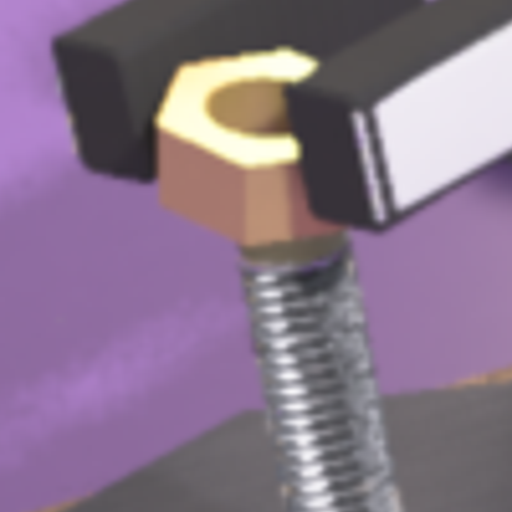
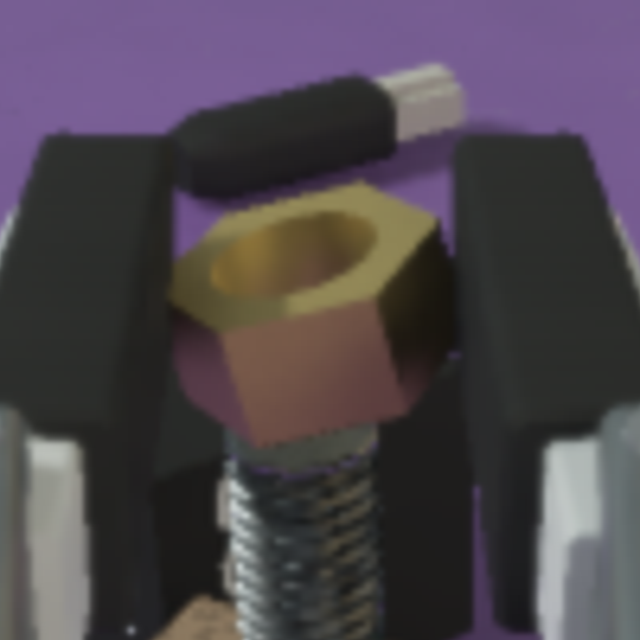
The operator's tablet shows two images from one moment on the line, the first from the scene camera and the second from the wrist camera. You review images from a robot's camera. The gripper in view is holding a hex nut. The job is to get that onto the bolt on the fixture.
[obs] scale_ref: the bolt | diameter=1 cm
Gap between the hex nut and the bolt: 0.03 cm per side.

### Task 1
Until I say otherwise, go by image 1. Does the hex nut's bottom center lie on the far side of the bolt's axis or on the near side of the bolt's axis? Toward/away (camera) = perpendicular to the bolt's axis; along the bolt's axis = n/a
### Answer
far side

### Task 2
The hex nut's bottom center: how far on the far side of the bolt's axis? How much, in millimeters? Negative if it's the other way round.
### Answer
+1

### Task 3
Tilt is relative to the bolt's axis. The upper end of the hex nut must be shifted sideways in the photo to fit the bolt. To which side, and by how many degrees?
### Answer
Left, 9.2°

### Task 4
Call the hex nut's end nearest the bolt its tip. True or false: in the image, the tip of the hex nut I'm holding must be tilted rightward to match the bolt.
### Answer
True

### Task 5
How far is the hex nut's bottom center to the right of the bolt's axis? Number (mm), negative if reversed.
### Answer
-1

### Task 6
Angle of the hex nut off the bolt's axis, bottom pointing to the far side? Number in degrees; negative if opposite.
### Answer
+7.6

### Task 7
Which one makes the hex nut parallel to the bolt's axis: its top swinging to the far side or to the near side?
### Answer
far side
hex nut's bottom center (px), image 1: (266, 191)
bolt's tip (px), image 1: (292, 240)
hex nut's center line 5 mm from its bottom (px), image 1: (267, 142)
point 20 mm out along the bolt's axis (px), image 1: (253, 30)
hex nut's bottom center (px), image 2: (328, 368)
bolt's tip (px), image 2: (301, 430)
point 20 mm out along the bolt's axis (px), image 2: (285, 143)
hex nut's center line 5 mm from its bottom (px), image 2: (308, 302)
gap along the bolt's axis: 4 mm
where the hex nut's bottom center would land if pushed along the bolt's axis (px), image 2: (330, 427)
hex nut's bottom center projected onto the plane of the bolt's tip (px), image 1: (275, 236)

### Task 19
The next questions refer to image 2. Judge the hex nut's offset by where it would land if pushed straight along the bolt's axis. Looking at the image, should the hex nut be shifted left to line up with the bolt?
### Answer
Yes
